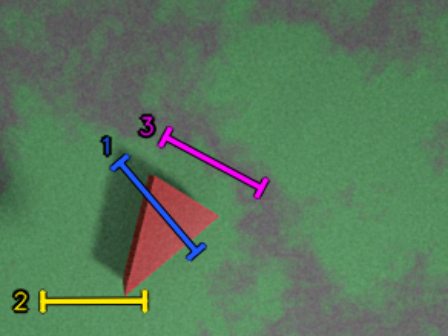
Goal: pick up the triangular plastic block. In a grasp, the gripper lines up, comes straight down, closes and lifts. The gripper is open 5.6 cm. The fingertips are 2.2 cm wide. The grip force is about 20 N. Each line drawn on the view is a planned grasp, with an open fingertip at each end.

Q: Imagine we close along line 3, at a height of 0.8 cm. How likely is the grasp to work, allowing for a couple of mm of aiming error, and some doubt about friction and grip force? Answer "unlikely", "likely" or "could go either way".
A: unlikely
